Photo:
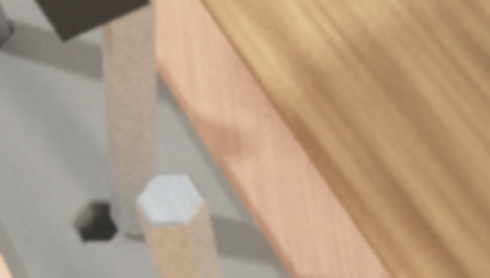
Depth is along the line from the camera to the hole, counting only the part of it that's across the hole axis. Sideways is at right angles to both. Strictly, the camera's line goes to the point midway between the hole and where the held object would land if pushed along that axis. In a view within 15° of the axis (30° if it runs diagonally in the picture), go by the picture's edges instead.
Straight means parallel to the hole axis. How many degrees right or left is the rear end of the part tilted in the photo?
8° right.

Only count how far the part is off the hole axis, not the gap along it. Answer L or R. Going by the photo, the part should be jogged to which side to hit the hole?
L

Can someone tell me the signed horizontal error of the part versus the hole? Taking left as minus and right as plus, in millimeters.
+3.5 mm

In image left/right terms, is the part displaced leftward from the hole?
No
